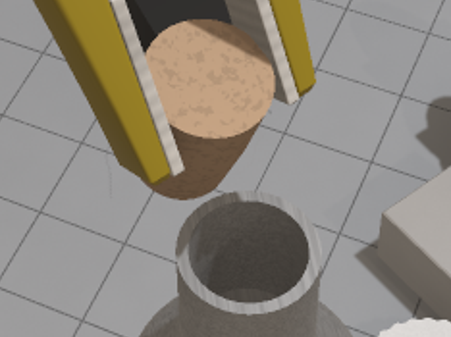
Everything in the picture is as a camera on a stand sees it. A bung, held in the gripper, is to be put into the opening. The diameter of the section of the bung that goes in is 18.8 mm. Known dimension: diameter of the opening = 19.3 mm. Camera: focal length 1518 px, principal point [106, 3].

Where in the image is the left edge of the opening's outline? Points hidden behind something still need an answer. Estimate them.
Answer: [188, 250]

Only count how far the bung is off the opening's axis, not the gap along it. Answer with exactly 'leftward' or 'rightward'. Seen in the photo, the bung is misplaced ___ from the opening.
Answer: leftward

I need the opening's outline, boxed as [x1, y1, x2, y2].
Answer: [188, 200, 309, 303]

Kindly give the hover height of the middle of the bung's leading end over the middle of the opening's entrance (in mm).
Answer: 7.2 mm

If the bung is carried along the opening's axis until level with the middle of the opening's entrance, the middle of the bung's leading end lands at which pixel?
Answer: [181, 180]

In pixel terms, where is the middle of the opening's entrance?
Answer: [248, 250]

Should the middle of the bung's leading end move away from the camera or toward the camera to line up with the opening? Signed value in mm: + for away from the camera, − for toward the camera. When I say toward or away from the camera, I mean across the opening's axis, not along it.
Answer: -13.9

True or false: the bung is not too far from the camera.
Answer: False

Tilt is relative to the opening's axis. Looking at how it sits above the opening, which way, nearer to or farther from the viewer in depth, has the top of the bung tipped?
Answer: Toward the viewer

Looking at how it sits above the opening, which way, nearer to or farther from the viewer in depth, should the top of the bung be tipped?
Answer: Away from the viewer

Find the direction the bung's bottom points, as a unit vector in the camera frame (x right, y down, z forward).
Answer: [-0.12, 0.51, 0.85]

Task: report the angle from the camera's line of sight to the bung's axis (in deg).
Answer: 27°

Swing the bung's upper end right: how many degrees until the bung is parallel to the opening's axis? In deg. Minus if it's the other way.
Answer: -11

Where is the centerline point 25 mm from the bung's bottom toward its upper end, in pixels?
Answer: [206, 83]
